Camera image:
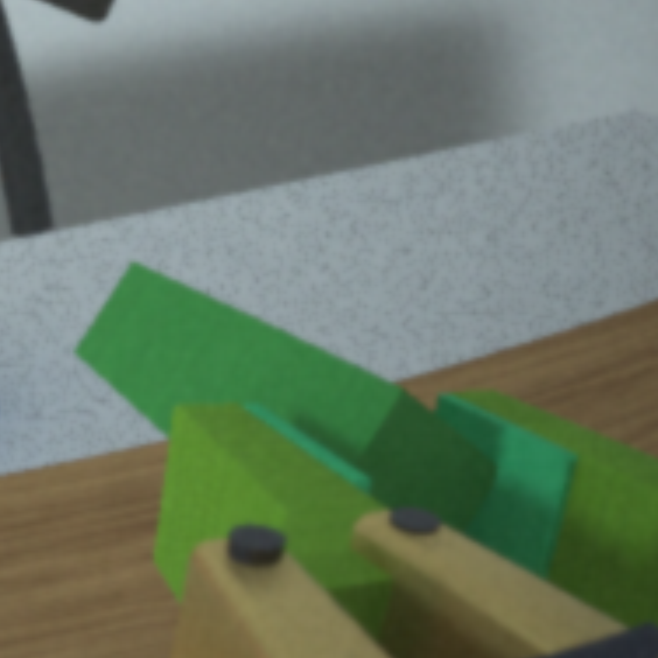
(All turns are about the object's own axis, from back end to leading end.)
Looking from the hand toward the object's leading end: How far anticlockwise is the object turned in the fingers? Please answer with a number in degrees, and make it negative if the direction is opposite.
-31.0
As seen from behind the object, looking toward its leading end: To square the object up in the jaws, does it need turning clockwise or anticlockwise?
Anticlockwise
